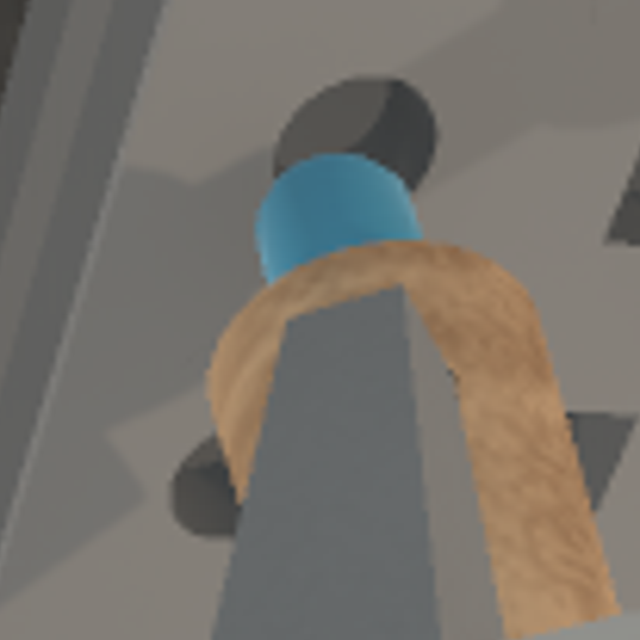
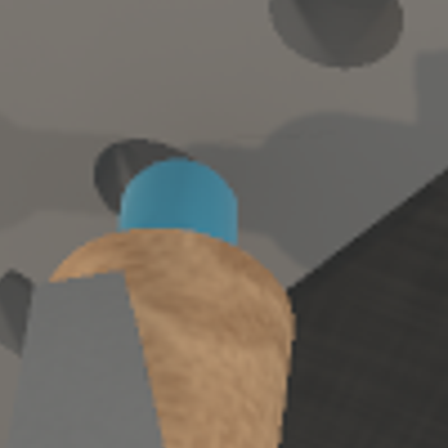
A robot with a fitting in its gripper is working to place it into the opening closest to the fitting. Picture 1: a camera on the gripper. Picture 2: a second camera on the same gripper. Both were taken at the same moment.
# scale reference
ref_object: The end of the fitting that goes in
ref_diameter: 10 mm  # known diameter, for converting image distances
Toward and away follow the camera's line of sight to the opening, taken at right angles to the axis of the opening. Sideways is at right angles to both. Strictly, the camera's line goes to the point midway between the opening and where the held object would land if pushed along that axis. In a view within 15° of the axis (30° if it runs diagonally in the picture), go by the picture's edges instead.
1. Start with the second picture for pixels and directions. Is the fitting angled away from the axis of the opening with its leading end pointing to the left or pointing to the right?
Left
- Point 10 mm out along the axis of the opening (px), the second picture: (119,267)
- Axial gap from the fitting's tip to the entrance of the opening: 0.0018 m

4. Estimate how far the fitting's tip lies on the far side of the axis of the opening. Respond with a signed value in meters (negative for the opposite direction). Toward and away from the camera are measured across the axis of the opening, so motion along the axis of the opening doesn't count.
-0.0023
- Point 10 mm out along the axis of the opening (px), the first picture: (417,236)
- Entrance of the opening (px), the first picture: (355,153)
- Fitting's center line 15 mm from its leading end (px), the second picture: (167,321)
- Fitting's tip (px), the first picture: (329,204)
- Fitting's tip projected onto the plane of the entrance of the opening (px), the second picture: (186,182)
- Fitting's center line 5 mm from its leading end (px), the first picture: (344,256)
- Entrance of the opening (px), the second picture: (153,187)
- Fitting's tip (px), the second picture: (180,196)

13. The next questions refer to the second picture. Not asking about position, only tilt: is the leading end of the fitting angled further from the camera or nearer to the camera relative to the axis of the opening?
Further

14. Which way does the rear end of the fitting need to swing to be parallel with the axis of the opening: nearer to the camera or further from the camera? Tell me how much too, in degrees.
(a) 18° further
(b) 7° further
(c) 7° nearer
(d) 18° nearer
b

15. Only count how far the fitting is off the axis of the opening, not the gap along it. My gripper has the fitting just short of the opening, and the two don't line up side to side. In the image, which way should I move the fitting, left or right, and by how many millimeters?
Left, 2.5 mm
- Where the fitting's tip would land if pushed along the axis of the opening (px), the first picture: (319,189)
